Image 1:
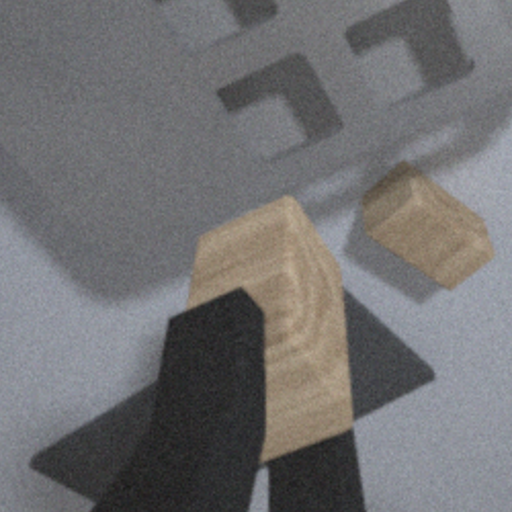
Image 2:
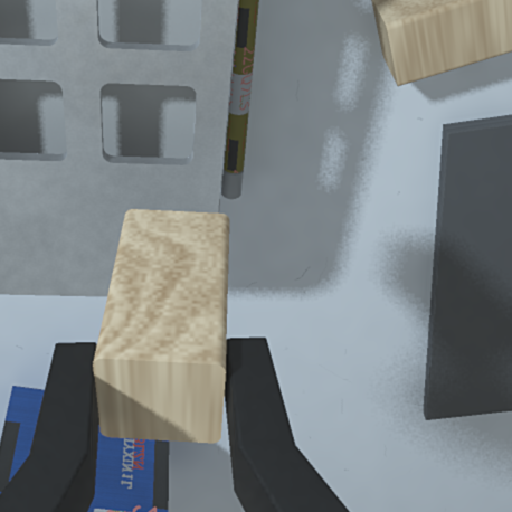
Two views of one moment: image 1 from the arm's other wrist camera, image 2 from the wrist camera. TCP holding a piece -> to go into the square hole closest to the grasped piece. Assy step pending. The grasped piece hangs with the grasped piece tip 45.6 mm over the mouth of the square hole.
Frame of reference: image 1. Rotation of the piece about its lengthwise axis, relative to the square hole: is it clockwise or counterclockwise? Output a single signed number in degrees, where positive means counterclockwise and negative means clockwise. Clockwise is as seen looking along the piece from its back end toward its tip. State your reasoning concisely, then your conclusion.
Across its tip, its midline runs from (224, 276) to (318, 234)
Matched to the square hole, that would run from (223, 275) to (319, 235)
So it's rolled about 2° counterclockwise
=> 2
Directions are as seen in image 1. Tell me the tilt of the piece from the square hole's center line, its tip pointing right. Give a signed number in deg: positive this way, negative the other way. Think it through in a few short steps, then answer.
Tip at (270, 255)
30 mm back along its center line: (266, 347)
If it were straight, that would be at (270, 355)
The difference has a component of 3.6 px left
At about 5.05 px/mm, that's 3.6 / 5.05 = 0.7 mm
Its back end leans asin(0.7 / 30) = 1° that way, so its tip points right
=> 1
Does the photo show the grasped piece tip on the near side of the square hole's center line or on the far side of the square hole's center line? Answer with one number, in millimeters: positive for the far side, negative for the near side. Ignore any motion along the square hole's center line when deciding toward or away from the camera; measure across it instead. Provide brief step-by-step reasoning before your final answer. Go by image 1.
Image 1: tip at (270, 255), square hole at (279, 111)
Image 2: tip at (177, 251), square hole at (148, 126)
Let g be the gap along the axis, d the offset away from image 1's camera, and s the offset to the right in image 1
s ≈ -2.4 mm
In image 1 it looks 32.9 mm out along the axis: 0.51 g + 0.86 d + 0.01 s = 32.9
In image 2 it looks 9.2 mm across the axis (right is positive): 0.9 d + 0.43 s = 9.2
Solving: g = 45.4 mm, d = 11.4 mm
=> 11.4
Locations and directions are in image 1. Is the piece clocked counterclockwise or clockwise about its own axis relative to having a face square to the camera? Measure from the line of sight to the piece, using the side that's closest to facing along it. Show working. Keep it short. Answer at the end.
Across its tip, its midline runs from (224, 276) to (318, 234)
Square to the camera, that would run from (215, 253) to (325, 258)
So it's rolled about 32° counterclockwise
=> Counterclockwise
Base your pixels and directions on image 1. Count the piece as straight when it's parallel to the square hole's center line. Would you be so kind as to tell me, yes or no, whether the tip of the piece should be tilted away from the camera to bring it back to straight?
No
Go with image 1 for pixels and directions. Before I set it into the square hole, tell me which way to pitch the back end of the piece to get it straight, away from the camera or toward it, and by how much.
Away from the camera by 4°
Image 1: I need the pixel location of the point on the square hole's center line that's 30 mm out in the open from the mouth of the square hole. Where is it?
(280, 176)
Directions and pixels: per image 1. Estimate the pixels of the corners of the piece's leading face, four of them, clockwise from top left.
(194, 238), (291, 192), (344, 272), (251, 312)
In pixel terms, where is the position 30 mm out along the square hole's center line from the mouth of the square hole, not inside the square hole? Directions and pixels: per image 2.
(144, 188)
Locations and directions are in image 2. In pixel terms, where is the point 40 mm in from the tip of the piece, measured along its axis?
(162, 380)
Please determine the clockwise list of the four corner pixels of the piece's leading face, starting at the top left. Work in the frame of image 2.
(124, 208), (230, 213), (225, 289), (128, 284)
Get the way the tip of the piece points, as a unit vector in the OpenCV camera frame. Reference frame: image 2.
[0.05, -0.62, 0.78]
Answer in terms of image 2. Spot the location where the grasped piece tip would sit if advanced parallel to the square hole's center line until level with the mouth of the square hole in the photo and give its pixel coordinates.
(177, 148)
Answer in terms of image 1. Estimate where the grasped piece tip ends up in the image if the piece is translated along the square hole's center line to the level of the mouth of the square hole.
(271, 147)
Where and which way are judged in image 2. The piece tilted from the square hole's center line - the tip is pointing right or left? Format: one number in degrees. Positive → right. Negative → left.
4
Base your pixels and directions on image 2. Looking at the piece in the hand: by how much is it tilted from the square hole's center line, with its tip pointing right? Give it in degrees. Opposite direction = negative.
4
